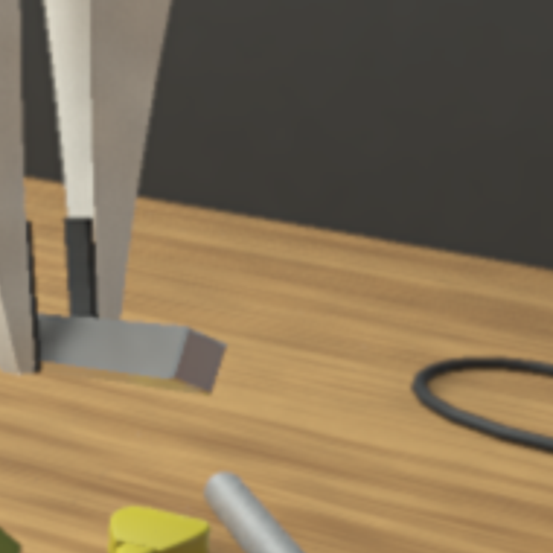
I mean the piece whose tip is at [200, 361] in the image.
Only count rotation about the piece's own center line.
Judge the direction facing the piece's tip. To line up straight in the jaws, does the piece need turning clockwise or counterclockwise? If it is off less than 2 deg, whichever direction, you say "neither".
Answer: Counterclockwise

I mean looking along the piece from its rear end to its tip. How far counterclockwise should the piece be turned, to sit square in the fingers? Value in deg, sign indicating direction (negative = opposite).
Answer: -25

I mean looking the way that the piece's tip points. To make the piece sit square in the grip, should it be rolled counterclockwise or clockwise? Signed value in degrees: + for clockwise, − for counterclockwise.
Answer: 25

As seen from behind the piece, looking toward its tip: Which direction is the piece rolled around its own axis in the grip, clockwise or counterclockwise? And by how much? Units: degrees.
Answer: Counterclockwise, 25 deg
